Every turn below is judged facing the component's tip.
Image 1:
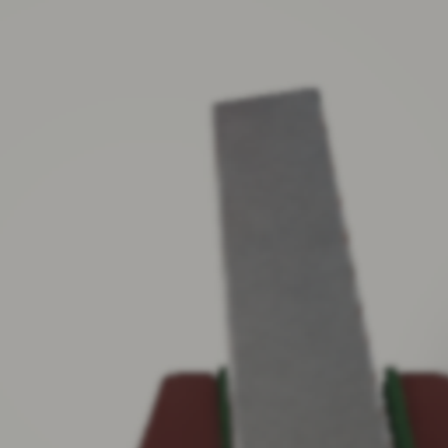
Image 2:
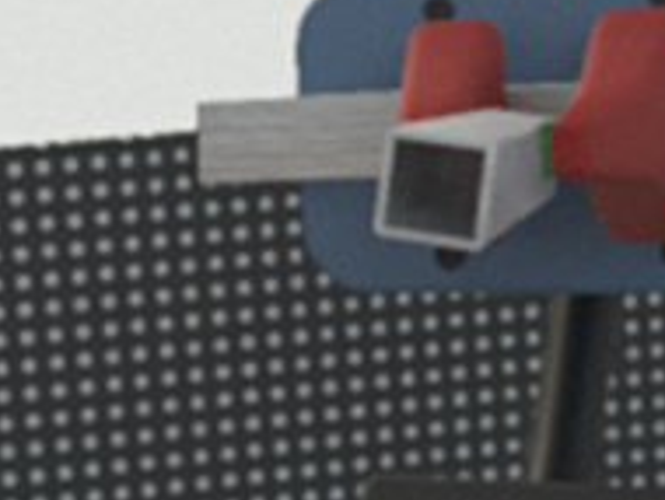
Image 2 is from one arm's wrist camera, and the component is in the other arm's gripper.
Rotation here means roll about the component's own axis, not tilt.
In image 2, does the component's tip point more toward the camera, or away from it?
toward
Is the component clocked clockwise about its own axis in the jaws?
yes
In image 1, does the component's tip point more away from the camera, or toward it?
away
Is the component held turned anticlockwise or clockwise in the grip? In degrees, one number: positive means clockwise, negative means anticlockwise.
10
